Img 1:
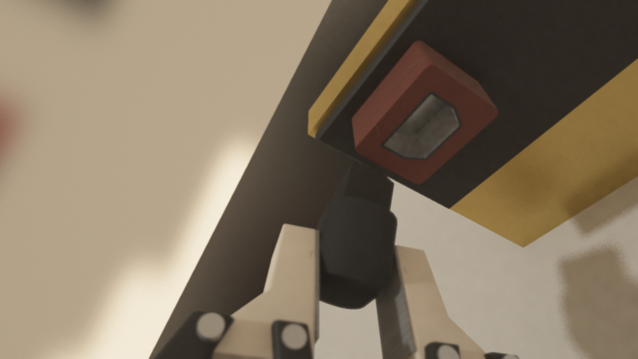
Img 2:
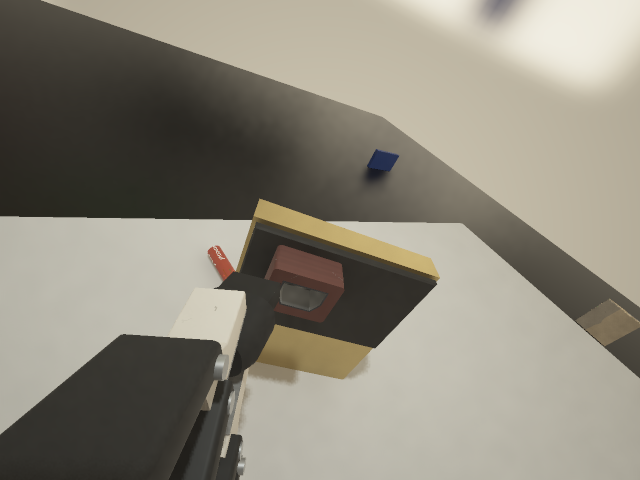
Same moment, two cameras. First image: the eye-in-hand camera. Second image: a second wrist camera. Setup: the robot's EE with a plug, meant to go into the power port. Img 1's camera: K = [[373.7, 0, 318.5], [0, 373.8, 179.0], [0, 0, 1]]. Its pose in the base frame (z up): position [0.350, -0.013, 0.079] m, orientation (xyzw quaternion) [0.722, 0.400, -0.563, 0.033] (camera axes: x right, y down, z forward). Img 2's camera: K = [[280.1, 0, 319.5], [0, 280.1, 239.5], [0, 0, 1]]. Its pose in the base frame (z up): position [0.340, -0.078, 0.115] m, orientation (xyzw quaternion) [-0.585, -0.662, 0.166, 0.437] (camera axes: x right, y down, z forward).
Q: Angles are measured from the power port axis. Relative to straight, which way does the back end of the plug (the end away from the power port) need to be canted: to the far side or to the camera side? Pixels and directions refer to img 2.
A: Far side
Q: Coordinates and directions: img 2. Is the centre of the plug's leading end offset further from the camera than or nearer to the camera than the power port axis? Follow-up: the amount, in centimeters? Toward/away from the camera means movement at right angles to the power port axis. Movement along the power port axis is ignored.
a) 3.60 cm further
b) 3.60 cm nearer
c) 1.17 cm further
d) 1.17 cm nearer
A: d
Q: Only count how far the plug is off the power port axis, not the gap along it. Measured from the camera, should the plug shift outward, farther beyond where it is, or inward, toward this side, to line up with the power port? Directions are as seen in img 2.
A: Outward
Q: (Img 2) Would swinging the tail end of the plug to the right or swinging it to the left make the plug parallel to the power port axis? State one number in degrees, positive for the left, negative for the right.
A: -15.1
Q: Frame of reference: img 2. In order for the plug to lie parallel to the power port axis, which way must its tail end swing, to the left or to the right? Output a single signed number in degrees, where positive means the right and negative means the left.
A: +15.1
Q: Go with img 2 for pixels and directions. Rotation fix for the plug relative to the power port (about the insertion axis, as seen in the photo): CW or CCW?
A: CW
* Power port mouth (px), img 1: (424, 132)
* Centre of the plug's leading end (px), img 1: (363, 187)
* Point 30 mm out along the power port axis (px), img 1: (452, 204)
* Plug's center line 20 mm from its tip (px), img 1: (351, 245)
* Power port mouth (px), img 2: (300, 298)
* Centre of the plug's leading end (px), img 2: (256, 290)
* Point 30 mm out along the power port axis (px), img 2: (296, 359)
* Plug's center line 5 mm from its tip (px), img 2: (251, 298)
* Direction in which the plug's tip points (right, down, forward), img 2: [0.23, -0.42, 0.88]
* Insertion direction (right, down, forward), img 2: [0.00, -0.61, 0.79]
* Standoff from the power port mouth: 0.91 cm
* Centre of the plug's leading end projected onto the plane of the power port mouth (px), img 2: (260, 274)
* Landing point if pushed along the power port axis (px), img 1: (360, 167)
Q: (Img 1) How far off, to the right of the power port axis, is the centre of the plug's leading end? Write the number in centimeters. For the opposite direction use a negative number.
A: -2.11
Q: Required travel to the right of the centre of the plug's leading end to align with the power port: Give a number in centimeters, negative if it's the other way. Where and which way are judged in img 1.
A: +2.11
